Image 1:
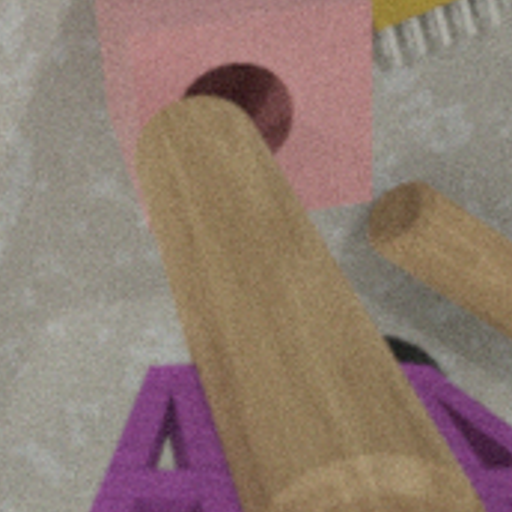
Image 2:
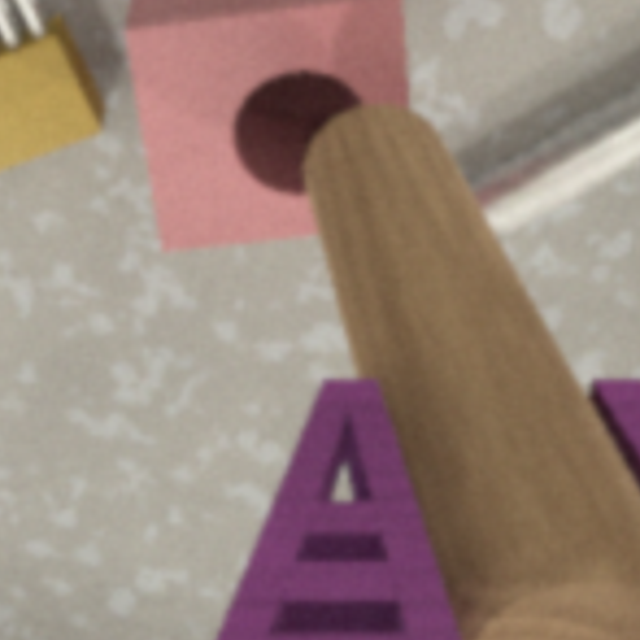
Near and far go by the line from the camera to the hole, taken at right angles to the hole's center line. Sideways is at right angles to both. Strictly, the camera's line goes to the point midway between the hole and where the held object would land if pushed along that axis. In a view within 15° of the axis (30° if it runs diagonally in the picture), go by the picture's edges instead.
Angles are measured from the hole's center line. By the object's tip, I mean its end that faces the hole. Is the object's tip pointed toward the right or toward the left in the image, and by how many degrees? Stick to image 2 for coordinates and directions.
Toward the left, 2°
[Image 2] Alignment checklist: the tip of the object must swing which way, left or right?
right
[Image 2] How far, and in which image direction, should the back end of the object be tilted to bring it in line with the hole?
2° to the left
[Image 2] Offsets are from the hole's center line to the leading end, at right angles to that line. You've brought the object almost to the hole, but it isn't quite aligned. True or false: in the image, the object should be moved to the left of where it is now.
True
